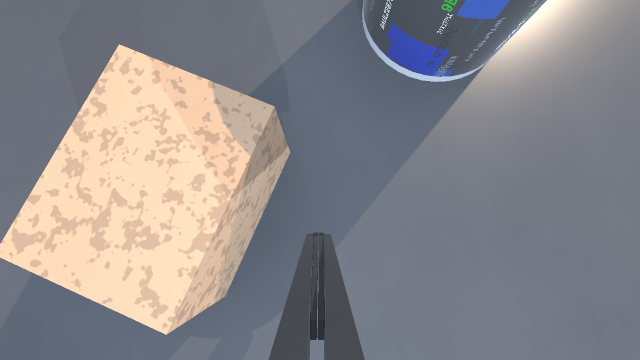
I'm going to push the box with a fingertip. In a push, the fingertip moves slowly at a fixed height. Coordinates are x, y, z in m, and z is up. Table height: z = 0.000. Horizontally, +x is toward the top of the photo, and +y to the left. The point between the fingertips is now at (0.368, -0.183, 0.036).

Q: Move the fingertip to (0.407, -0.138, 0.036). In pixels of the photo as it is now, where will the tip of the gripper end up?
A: (196, 132)

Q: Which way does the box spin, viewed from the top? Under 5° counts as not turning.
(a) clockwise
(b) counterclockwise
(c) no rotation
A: b
